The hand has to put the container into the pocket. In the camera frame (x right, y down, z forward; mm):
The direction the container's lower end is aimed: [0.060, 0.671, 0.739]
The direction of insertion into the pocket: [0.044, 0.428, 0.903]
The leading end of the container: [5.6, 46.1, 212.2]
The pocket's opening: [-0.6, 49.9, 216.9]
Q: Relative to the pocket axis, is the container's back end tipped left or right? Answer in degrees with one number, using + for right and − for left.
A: -1
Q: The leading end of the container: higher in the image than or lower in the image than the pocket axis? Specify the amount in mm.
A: 1.4 mm higher
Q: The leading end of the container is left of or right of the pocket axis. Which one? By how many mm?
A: 6.5 mm right
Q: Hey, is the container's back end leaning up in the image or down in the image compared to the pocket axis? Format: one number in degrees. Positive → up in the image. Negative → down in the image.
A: 17
